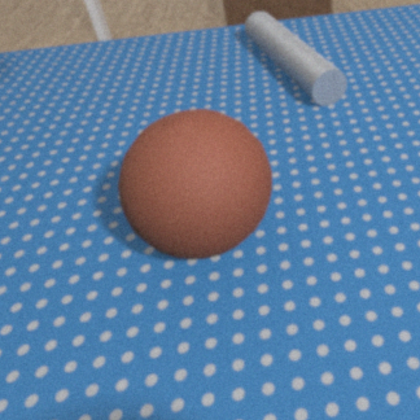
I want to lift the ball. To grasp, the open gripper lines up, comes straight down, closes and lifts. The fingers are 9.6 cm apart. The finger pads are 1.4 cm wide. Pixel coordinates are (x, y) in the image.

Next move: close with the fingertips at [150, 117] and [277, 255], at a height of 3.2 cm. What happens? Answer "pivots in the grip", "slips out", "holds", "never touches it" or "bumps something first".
holds
